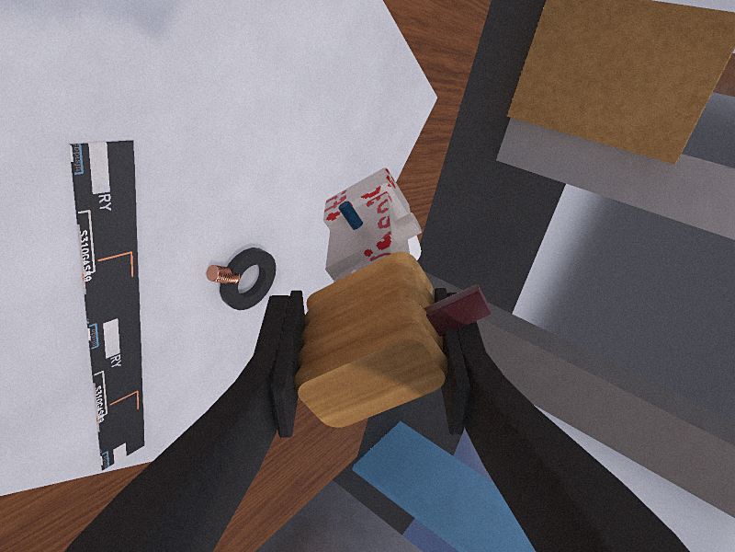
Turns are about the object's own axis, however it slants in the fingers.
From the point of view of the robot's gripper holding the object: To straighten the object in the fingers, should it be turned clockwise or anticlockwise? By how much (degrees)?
30° clockwise
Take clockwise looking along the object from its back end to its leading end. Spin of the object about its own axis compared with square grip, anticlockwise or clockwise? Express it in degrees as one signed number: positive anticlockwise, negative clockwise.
30
